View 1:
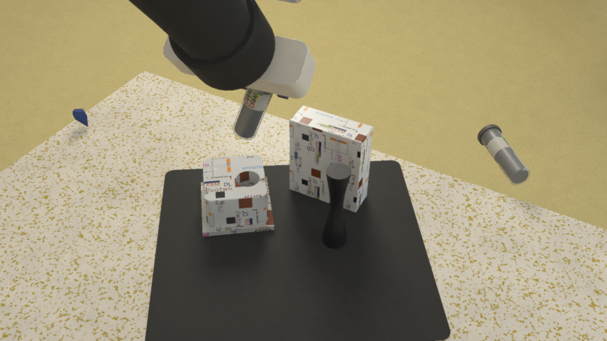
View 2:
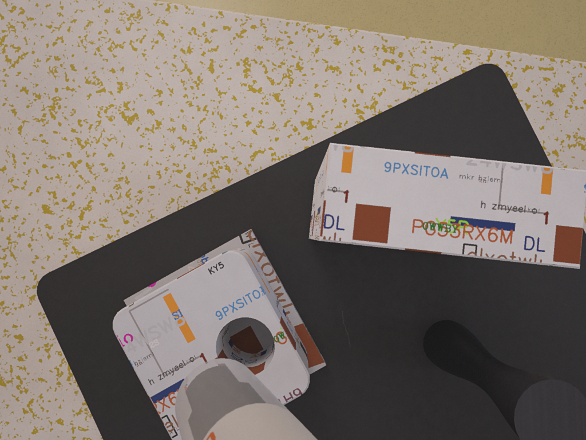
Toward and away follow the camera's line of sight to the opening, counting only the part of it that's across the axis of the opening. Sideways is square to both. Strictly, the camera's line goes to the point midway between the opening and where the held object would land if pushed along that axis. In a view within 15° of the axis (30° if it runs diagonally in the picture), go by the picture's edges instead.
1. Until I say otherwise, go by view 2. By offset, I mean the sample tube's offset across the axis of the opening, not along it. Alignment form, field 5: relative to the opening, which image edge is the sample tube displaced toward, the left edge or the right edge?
Left edge
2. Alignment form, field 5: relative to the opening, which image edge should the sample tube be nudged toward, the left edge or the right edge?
Right edge
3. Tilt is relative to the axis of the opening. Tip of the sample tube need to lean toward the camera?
Yes
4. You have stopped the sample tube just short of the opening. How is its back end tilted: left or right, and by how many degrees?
Right, 17°
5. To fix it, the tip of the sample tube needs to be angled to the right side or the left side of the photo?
It needs to be angled to the right side.
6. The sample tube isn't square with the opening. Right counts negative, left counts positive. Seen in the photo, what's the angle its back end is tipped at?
-17°
